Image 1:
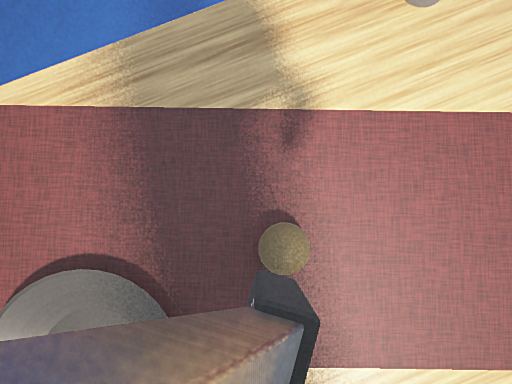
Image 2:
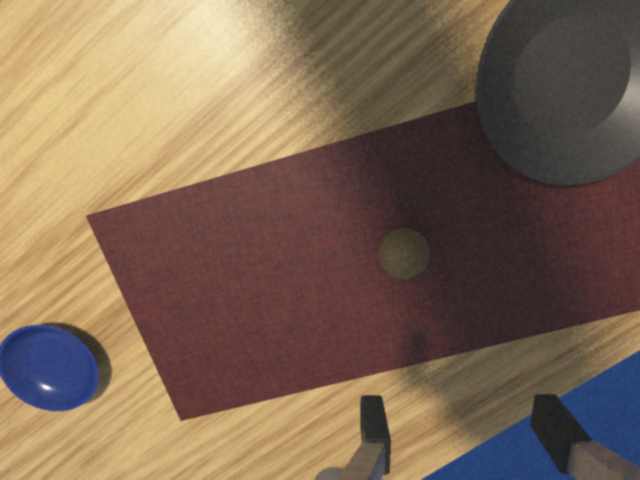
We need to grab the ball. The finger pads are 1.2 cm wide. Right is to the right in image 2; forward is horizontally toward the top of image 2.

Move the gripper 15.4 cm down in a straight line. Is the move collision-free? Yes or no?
Yes
